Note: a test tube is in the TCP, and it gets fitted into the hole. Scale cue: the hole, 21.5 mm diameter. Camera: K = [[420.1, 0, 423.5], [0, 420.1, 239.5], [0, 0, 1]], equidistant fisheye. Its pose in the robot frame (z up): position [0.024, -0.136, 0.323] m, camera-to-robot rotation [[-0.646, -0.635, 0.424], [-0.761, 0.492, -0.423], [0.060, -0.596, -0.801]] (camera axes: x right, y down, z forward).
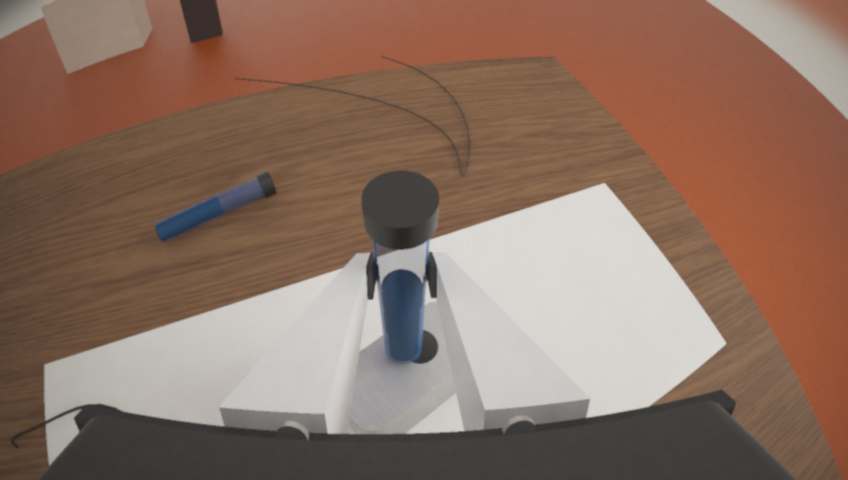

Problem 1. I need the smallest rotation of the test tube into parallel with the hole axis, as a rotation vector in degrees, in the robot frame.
[1, -1, 0]
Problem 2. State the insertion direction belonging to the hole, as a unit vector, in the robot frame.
[0.00, 0.00, -1.00]
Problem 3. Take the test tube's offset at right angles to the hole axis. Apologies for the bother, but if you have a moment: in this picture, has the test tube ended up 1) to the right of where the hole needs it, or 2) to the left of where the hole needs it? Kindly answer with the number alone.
2
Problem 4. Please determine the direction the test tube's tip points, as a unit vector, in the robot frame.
[-0.02, -0.01, -1.00]
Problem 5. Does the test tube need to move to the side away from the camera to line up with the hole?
Yes
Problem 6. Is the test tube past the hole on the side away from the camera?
No
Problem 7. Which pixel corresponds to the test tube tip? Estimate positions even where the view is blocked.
(403, 347)
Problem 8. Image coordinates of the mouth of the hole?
(419, 346)
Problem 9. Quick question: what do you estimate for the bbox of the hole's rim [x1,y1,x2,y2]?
[400, 329, 438, 363]
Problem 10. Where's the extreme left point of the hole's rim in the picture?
(400, 344)
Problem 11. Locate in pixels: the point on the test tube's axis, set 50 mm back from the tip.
(402, 306)
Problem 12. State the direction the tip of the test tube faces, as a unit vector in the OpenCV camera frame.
[-0.03, 0.60, 0.80]
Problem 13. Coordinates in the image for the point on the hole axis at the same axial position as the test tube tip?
(419, 346)
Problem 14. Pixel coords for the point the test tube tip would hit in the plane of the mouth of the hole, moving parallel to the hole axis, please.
(403, 348)
